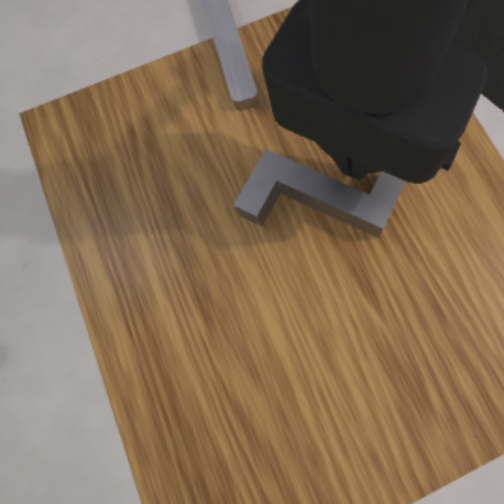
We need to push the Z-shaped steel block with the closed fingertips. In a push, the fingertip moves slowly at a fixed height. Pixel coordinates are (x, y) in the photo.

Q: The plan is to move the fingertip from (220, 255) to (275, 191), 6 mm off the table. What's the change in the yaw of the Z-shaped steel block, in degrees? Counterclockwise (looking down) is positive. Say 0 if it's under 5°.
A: -22
